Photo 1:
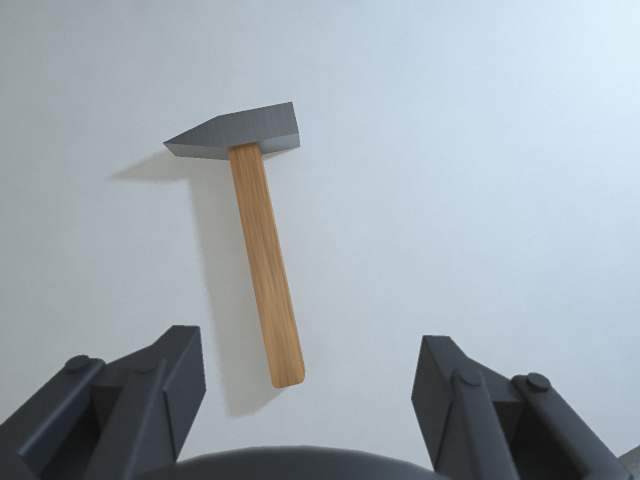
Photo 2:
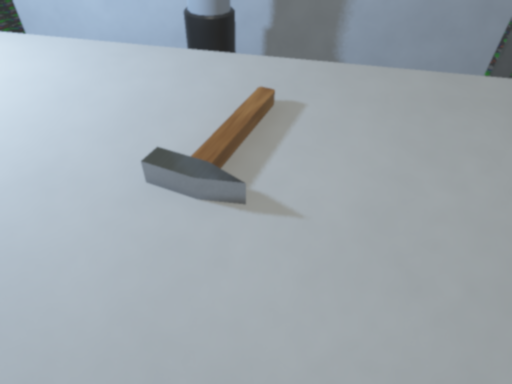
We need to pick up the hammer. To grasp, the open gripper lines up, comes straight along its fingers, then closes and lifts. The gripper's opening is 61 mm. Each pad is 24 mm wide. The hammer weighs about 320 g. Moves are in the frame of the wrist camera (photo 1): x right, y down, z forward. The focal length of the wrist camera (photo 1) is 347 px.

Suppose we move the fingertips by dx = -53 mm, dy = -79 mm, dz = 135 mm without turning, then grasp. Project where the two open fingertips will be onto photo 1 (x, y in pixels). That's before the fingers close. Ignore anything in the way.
[192, 173] and [283, 177]

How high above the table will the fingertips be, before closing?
13 mm

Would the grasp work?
Yes

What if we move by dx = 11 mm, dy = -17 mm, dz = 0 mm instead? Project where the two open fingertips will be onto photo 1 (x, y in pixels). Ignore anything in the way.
[240, 300] and [452, 308]

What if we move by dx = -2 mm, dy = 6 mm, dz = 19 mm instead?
[216, 359] and [395, 366]

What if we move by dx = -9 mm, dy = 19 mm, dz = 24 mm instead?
[201, 391] and [373, 398]

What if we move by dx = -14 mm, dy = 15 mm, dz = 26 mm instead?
[189, 376] and [358, 382]

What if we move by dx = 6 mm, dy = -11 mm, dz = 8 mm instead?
[230, 316] and [427, 324]

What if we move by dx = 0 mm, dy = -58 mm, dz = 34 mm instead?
[232, 178] and [392, 185]

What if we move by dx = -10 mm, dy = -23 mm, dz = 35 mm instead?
[207, 269] and [364, 276]

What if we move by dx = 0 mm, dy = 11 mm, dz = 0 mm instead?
[203, 399] and [416, 407]
